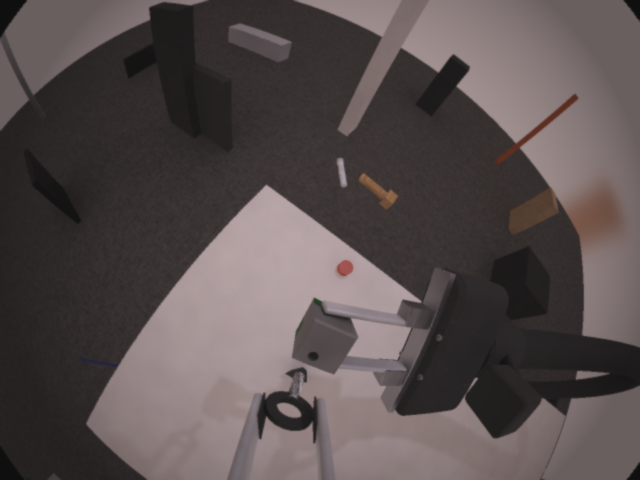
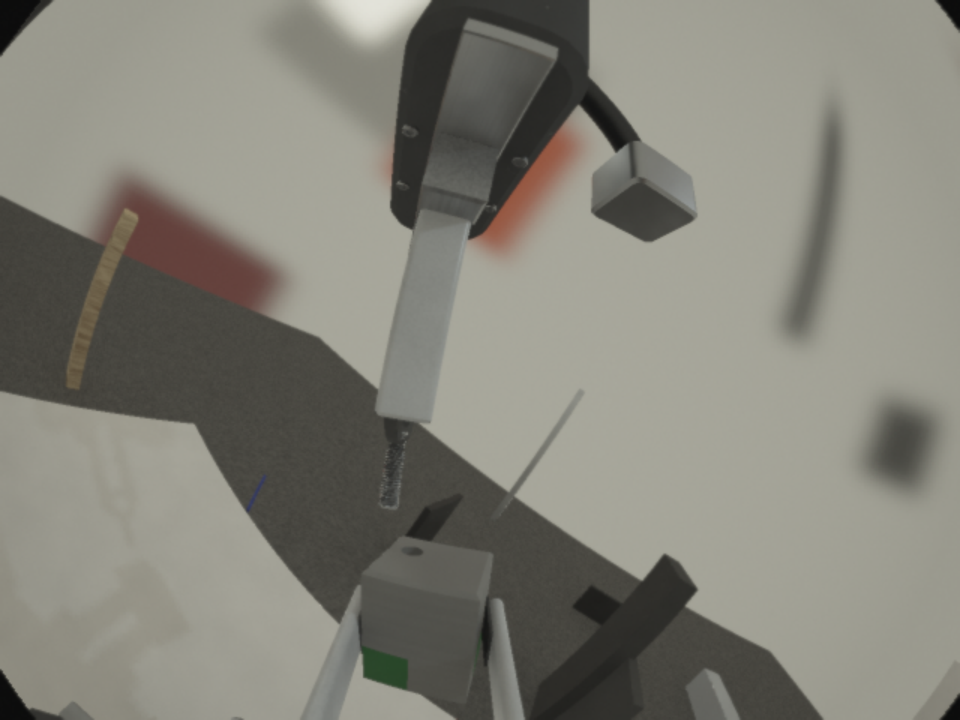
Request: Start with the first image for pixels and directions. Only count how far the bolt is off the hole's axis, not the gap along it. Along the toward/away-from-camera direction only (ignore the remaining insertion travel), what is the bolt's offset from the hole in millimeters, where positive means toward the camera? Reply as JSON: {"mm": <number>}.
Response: {"mm": -7.3}
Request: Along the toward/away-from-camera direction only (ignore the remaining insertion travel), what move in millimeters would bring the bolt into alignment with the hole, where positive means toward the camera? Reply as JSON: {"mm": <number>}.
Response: {"mm": 7.3}
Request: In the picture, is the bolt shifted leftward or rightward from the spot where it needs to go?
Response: It's shifted leftward.
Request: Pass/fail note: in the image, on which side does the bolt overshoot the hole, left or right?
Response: Left
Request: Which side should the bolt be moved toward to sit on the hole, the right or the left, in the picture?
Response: right
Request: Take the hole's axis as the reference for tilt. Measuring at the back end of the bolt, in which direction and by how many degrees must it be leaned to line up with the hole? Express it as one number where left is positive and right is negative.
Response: -6°
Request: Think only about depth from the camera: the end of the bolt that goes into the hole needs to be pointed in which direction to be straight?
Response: Toward the camera
